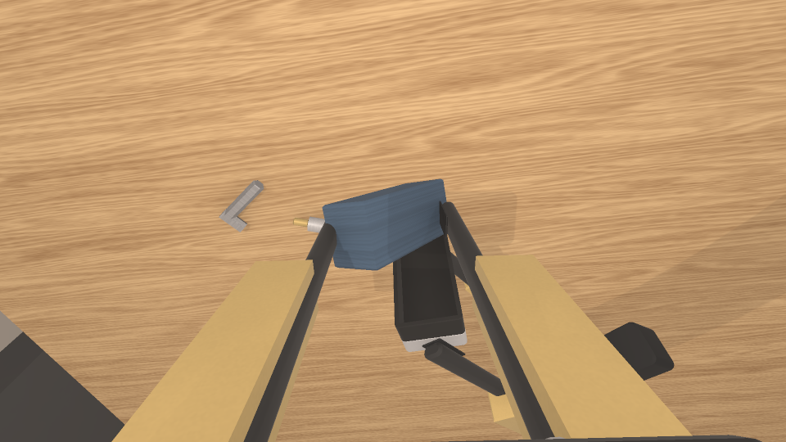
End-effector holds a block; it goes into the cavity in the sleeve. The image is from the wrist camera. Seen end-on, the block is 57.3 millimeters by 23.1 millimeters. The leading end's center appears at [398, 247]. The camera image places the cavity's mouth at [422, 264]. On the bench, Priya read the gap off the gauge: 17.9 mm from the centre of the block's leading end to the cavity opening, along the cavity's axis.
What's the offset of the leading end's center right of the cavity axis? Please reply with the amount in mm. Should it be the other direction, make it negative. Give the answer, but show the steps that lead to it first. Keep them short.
Leading end at [398, 247], cavity at [422, 264]
Gap along the axis ≈ 17.9 mm
Pushed straight in, it lands at [406, 271]
Its miss has a component of 16.6 px left
Scale that way ≈ 2.04 px/mm
Offset = 16.6 / 2.04 = 8.1 mm
Answer: -8.1

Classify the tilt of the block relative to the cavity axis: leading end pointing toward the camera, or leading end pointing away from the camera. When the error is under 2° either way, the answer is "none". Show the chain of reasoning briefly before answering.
If it were straight, the block would be seen about 43° from end-on
It's seen about 76° from end-on
Its tail end leans 76 - 43 = 33° away from the camera, so its leading end points toward the camera
Answer: Toward

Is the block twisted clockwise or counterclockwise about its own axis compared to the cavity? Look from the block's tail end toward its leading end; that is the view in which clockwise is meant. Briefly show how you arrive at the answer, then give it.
Across its leading end, its midline runs from [380, 247] to [418, 248]
Matched to the cavity, that would run from [375, 251] to [422, 244]
So it's rolled about 32° clockwise
Answer: Clockwise

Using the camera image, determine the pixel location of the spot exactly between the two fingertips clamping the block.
[393, 212]

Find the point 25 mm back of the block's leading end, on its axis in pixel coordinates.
[388, 193]

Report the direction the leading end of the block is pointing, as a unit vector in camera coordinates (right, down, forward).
[0.18, 0.97, 0.16]

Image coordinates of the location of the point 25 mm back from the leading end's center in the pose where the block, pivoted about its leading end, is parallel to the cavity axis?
[385, 207]
